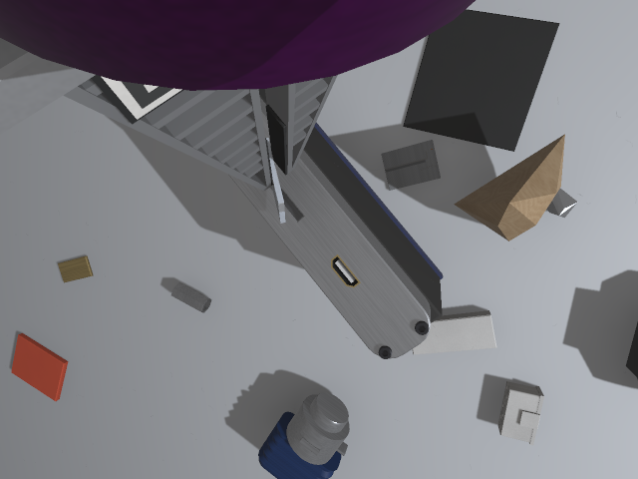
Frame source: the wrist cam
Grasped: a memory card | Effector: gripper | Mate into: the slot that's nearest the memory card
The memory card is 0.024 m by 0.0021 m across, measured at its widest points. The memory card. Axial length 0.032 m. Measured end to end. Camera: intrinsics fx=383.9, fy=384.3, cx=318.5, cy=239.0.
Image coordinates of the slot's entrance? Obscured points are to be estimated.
(281, 195)

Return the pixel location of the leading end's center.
(276, 196)

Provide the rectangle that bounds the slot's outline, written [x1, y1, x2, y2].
[260, 170, 303, 221]

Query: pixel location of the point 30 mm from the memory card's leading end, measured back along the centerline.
(273, 172)

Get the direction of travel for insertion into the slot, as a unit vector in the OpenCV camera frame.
[0.28, -0.16, 0.95]

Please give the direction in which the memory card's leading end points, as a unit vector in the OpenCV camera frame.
[-0.07, 0.16, 0.98]

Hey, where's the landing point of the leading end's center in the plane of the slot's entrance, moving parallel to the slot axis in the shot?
(281, 195)

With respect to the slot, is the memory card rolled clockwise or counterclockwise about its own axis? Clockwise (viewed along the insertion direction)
Clockwise

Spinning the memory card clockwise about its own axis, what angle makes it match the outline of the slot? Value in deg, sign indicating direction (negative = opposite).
-25

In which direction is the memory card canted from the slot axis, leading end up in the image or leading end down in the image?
Down

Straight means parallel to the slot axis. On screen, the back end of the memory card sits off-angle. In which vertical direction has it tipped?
Up

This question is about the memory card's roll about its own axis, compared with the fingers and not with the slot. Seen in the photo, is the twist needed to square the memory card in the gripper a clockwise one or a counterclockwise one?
It's a counterclockwise twist.

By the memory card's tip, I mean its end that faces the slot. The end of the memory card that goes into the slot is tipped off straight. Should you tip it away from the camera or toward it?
toward

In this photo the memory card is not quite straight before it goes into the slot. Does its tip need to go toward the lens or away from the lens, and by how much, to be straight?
Toward the lens, 23°

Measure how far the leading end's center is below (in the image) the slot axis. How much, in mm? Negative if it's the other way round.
-0.3
